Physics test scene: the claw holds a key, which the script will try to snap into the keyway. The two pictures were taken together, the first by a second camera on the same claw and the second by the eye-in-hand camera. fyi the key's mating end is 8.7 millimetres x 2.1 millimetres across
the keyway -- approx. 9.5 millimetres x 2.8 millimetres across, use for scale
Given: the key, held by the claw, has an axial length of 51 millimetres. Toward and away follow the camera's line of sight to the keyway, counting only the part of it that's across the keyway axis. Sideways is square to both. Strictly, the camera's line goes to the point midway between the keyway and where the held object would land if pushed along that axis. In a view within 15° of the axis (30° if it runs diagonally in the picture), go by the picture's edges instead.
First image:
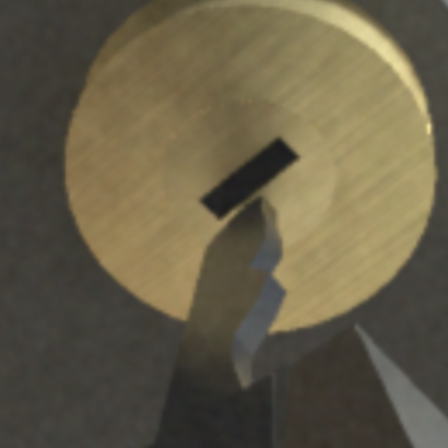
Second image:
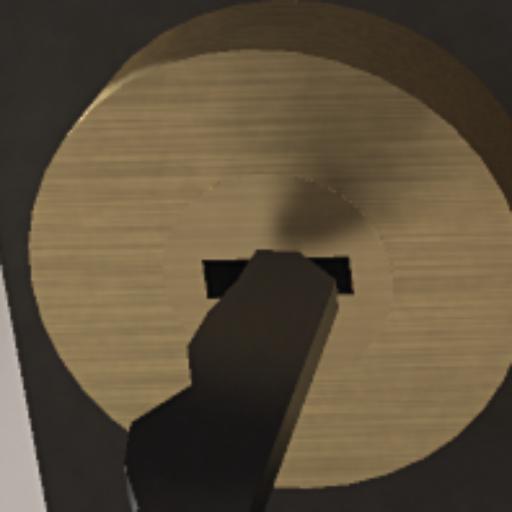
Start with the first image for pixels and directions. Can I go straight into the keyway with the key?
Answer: No. Tilt the key's back end 3° right, pivoting on its tip. Turn it 3° counterclockwise, as seen from its back end. Shift the key 1.0 mm left and 2.0 mm closer to the camera. Then push it straight in.
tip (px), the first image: (257, 211)
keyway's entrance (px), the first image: (249, 178)
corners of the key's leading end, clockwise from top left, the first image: (238, 210), (262, 193), (277, 211), (253, 228)
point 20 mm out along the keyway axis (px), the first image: (236, 307)
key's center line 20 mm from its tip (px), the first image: (232, 336)
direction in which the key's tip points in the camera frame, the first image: [0.12, -0.37, 0.92]
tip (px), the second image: (278, 264)
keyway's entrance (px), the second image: (278, 277)
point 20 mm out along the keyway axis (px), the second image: (175, 482)
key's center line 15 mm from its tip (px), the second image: (208, 427)
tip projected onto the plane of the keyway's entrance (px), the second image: (286, 248)
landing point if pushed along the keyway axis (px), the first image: (258, 200)
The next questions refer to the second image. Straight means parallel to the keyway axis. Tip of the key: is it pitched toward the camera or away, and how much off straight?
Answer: Toward, 3°
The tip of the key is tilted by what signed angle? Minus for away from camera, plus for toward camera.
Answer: +3°
